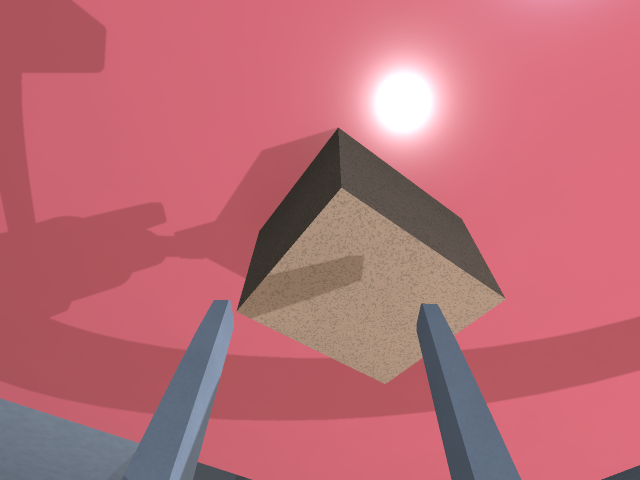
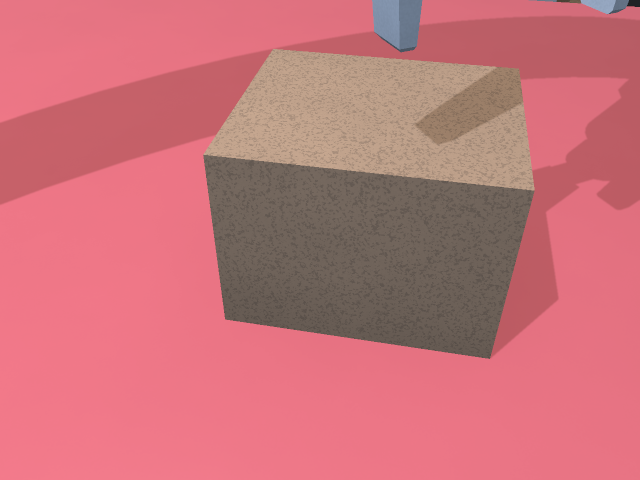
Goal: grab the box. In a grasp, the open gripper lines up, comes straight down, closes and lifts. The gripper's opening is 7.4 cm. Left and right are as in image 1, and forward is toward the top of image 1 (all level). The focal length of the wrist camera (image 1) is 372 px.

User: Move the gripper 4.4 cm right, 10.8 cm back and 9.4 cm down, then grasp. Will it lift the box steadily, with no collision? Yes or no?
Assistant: No
